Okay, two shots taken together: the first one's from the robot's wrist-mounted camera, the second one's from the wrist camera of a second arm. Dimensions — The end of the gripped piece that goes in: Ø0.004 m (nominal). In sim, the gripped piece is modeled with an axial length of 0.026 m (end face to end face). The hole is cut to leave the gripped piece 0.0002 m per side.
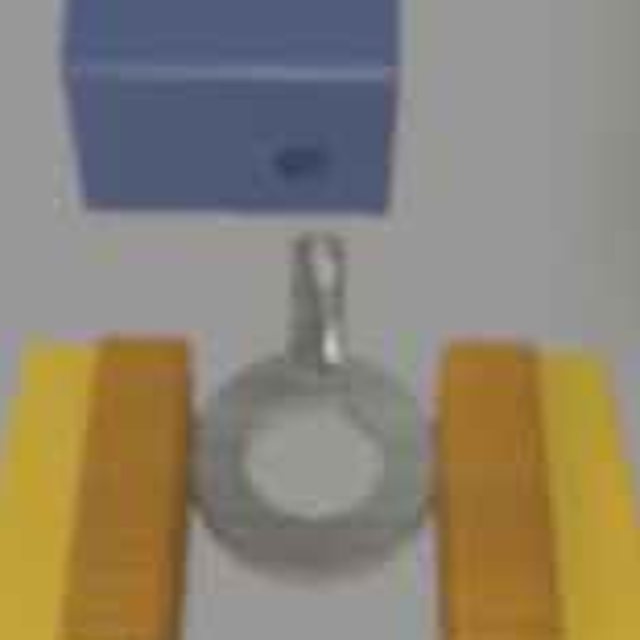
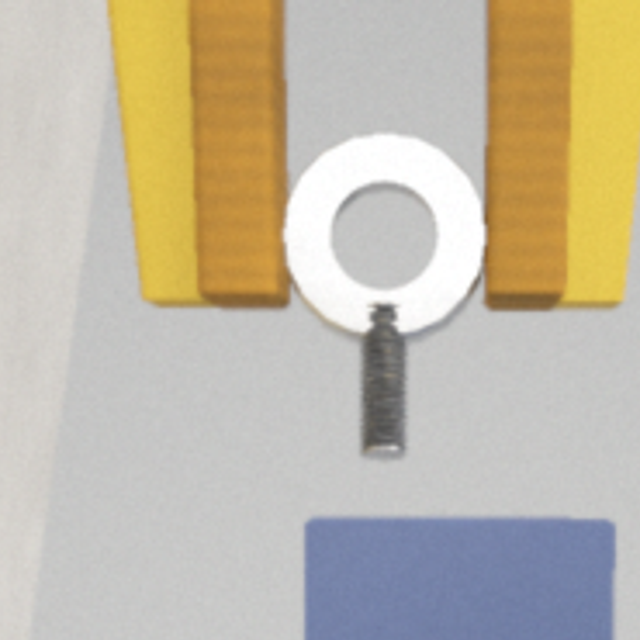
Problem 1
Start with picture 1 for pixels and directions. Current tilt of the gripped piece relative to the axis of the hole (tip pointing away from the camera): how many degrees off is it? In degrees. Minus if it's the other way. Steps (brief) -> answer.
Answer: If it were straight, the gripped piece would be seen about 56° from end-on
It's seen about 56° from end-on
Its back end leans 56 - 56 = 0°
So: 0
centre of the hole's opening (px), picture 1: [304, 165]
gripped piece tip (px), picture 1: [317, 245]
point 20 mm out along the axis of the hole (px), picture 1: [299, 402]
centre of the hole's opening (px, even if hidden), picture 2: [395, 541]
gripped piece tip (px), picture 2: [383, 455]
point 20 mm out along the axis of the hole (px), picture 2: [397, 298]
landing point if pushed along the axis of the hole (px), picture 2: [383, 541]
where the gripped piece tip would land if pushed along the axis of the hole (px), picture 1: [319, 165]

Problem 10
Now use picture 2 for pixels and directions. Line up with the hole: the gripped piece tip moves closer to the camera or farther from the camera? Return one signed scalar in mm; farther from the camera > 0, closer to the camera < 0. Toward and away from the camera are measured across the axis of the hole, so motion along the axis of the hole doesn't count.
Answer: -0.1

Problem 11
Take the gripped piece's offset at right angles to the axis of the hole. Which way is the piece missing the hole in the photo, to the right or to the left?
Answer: It's missing it to the left.

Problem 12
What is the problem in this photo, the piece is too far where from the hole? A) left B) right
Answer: A
